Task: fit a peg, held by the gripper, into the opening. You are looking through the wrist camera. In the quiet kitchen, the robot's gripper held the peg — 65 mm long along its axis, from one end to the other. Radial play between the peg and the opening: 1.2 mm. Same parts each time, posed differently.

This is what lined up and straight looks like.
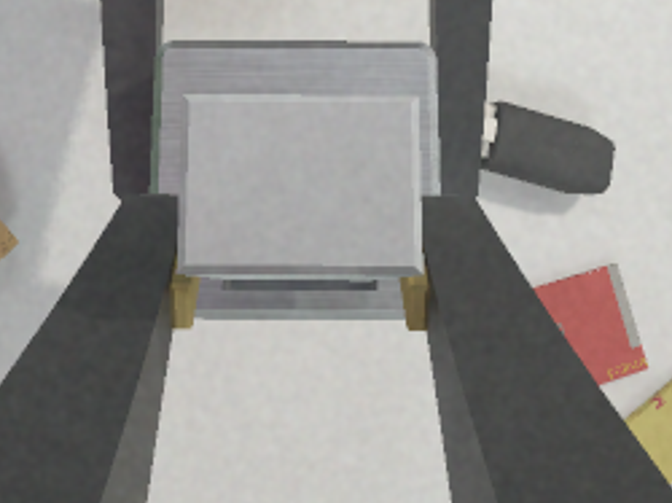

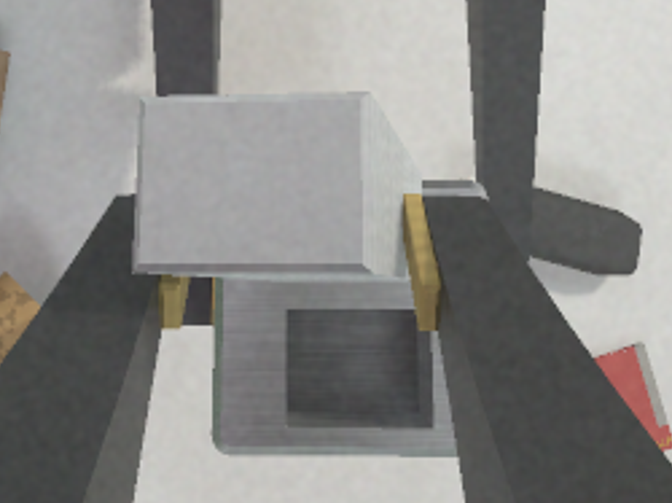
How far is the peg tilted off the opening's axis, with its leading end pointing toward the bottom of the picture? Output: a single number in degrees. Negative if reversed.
0
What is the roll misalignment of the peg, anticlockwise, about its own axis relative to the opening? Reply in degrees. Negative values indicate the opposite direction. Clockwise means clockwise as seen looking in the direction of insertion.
0
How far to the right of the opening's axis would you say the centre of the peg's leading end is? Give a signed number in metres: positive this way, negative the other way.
-0.0014
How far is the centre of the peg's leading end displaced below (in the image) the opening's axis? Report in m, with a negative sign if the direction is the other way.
-0.0179
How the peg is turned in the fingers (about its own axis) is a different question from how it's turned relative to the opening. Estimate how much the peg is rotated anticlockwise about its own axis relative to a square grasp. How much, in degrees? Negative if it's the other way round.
0
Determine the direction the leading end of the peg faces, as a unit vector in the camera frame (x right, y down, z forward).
[0.17, 0.28, 0.95]

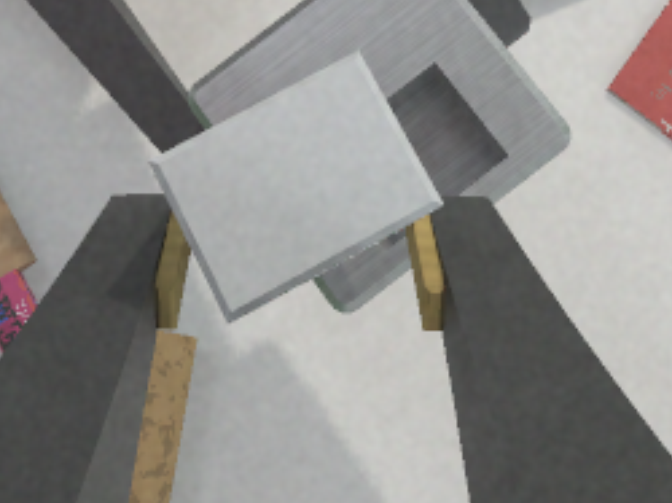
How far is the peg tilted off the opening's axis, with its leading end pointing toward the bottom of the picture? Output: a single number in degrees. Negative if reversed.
4
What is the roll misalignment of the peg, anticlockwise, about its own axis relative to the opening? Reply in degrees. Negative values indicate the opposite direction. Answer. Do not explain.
-9
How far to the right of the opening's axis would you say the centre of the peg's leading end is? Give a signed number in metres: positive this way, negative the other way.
-0.0144
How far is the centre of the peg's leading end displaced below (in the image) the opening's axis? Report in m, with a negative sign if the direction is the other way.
0.0091
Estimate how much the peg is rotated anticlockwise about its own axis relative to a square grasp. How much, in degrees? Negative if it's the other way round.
28
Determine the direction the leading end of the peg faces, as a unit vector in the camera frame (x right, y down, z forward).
[0.01, 0.28, 0.96]

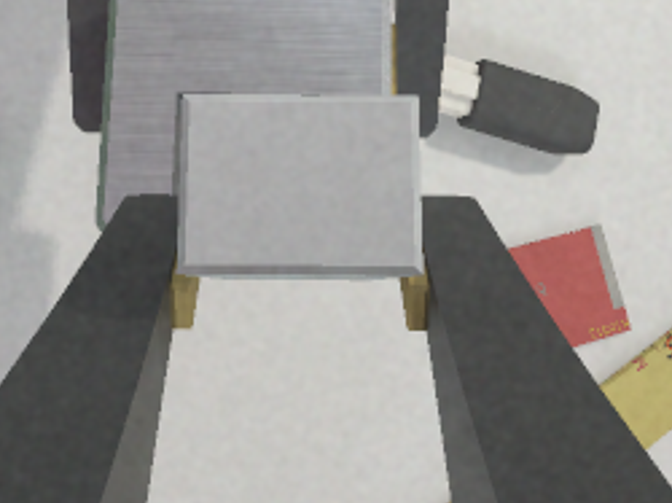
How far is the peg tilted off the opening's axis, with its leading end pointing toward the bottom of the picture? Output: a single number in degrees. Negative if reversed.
0
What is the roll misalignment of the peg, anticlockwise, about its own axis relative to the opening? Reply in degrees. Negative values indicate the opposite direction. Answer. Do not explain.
1
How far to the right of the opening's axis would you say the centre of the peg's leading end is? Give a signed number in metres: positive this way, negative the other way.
0.0068
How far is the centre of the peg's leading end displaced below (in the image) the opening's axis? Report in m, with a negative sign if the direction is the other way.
0.0100
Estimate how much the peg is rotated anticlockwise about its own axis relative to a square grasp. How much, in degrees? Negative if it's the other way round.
0
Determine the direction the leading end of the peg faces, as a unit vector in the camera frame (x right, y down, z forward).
[0.01, 0.28, 0.96]

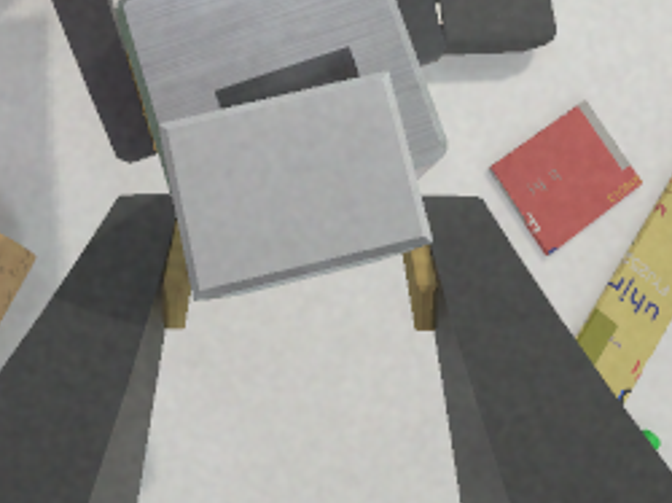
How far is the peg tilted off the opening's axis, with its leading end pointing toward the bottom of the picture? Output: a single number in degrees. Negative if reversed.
0
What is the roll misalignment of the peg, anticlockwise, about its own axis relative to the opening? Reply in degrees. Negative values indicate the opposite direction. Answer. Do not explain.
-5
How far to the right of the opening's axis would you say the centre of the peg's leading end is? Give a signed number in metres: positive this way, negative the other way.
-0.0004
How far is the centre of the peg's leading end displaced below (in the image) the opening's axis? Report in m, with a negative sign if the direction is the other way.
0.0152
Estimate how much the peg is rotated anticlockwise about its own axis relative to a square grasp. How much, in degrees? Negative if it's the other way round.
13
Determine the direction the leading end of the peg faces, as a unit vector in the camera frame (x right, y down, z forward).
[0.01, 0.28, 0.96]
